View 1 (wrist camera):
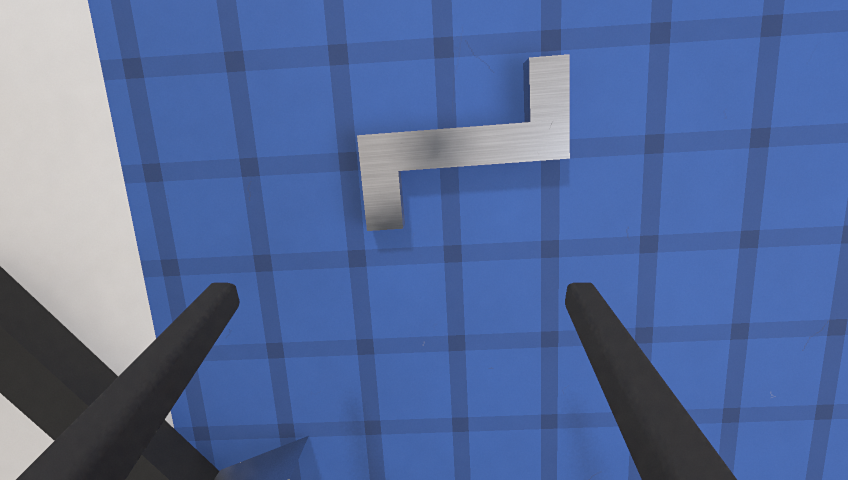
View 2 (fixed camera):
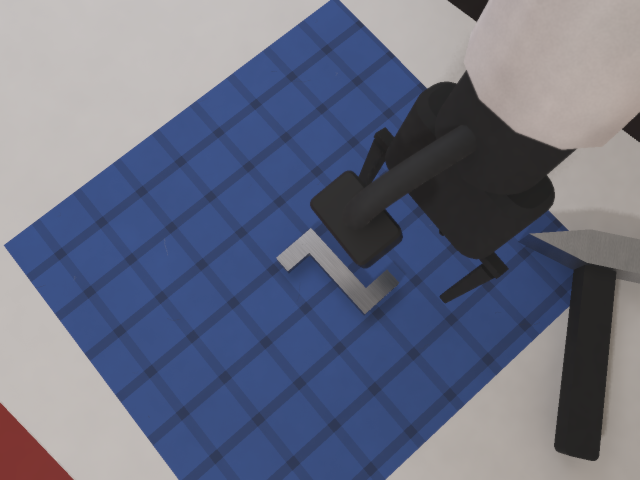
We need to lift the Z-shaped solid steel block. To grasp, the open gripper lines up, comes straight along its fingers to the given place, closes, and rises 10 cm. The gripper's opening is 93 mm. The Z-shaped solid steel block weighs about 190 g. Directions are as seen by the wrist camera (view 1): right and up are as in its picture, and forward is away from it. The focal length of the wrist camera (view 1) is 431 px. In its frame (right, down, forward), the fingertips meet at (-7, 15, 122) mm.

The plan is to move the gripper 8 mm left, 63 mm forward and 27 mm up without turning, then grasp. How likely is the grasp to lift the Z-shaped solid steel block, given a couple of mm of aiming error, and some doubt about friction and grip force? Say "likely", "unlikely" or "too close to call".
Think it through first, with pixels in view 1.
Open fingertips: (282, 213) and (498, 212)
Their height above the table: 6 mm
Way in: clear.
The fingers overlap it by 7 mm from their tips.
Width at the pads: 15 mm
Once gripped, the pads press on it head-on.
Weight: about 190 g
Center of mass: (462, 146)
The pads can hold that.
Answer: likely

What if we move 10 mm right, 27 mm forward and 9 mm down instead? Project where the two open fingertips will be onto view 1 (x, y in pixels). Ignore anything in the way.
(300, 309) and (569, 309)

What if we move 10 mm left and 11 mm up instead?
(202, 256) and (530, 255)

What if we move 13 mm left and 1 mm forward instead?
(193, 293) and (517, 293)

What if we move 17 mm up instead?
(237, 234) and (565, 232)
